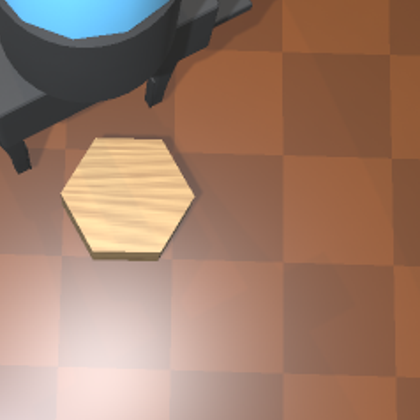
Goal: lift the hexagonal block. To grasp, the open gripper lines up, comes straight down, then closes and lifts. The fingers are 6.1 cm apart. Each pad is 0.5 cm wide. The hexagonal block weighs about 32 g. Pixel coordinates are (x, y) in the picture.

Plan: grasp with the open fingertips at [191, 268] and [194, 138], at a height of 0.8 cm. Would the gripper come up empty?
Yes
